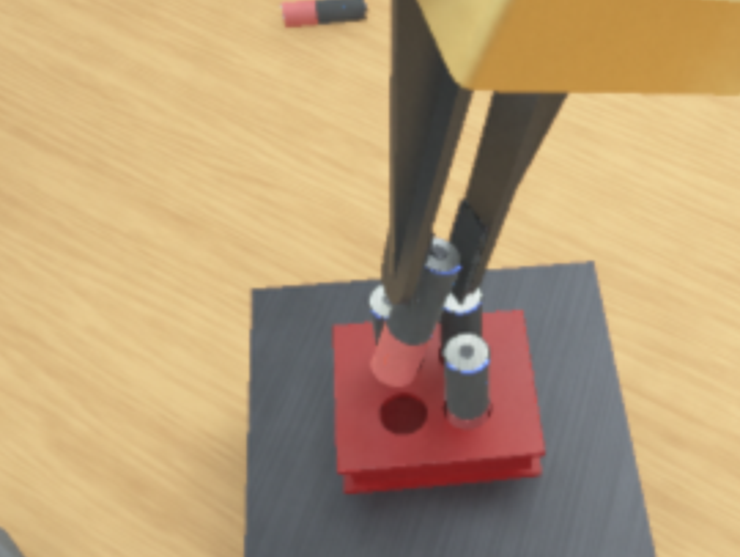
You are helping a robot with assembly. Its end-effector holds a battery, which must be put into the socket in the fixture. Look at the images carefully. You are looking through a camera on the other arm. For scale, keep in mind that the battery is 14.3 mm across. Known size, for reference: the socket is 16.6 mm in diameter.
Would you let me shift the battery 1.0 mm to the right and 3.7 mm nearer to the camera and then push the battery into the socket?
No. Swing the battery's upper end 20° to the left and 5° nearer to the camera, pivoting on its leading end. Then make that move, and push it straight in.
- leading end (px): [393, 369]
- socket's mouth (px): [403, 413]
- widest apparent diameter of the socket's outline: 49 px
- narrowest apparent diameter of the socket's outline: 42 px
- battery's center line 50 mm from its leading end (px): [437, 253]
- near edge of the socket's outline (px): [406, 434]
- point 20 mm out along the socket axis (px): [398, 382]
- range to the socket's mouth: 28.4 cm
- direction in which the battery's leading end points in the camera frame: [-0.32, 0.56, 0.77]
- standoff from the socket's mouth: 22.3 mm
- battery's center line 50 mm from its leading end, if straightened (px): [376, 268]
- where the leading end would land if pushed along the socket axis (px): [398, 404]
